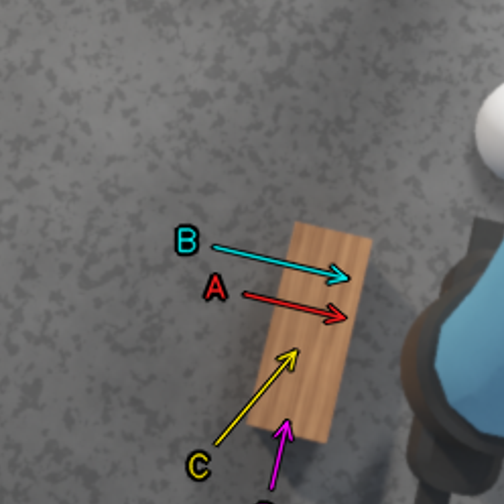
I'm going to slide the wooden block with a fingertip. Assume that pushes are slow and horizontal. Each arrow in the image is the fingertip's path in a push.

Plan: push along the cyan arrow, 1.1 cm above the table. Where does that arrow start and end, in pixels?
From [214, 247] to [346, 278]

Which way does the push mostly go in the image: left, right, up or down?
right

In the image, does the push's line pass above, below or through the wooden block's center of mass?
Above it

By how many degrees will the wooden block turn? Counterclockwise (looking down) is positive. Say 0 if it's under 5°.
-36
